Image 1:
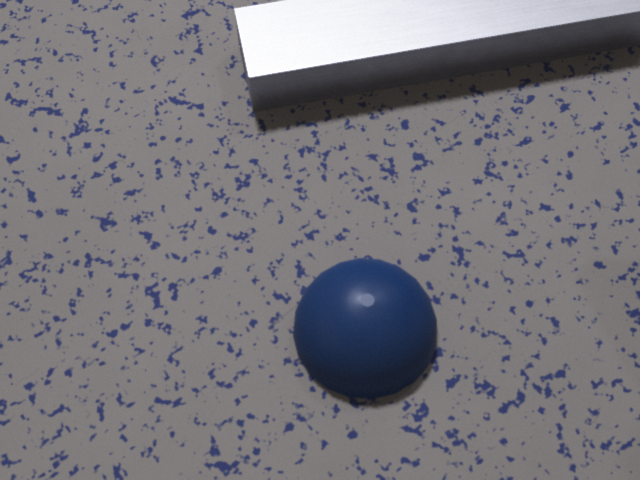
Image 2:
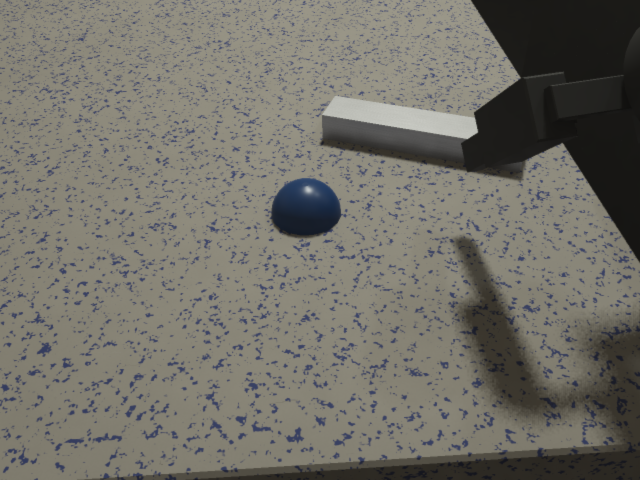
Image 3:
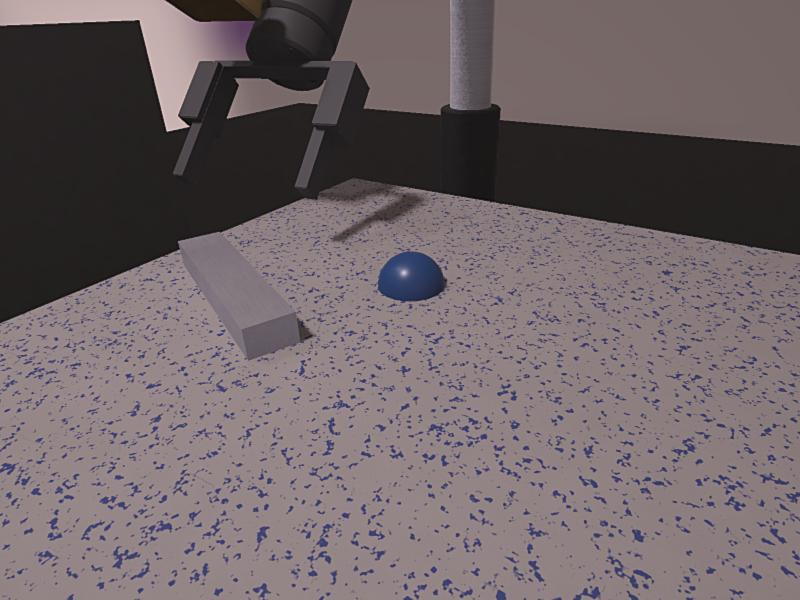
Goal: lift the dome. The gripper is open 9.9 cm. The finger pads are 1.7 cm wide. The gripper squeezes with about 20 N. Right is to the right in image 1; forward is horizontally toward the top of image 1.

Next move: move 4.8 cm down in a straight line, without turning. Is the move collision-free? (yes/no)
no
